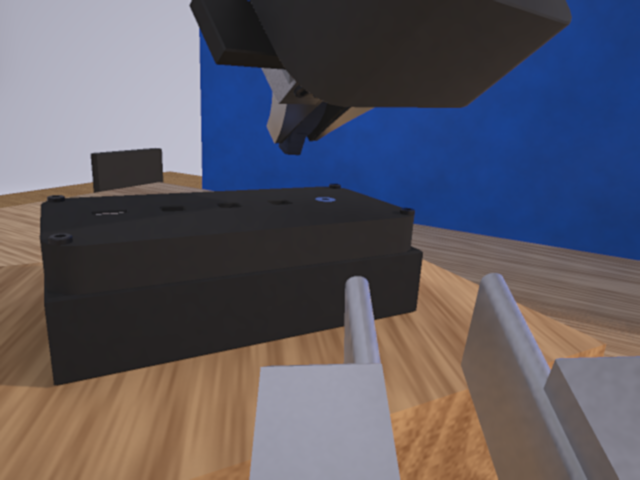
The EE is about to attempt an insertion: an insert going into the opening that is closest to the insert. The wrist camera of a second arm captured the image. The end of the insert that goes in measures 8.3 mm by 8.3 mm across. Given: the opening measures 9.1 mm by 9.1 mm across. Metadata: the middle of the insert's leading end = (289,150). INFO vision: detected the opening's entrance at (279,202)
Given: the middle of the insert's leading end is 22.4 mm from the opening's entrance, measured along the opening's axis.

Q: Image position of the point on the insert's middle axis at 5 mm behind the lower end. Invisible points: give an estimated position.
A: (292,140)

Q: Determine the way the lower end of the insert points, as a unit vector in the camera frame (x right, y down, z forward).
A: [-0.29, 0.80, 0.53]

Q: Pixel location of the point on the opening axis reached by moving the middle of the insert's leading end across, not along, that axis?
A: (281,150)

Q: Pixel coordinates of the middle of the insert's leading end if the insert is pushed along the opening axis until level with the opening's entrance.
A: (287,201)

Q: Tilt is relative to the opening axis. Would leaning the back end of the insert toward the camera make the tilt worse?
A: Yes

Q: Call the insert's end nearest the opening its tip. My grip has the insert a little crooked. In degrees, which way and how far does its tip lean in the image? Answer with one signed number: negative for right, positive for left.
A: 13°

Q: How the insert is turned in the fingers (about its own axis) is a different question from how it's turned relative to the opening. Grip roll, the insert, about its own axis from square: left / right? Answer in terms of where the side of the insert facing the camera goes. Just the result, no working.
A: Left

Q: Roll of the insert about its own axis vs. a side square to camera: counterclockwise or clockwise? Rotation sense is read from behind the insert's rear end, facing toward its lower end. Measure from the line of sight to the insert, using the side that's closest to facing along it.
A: Counterclockwise
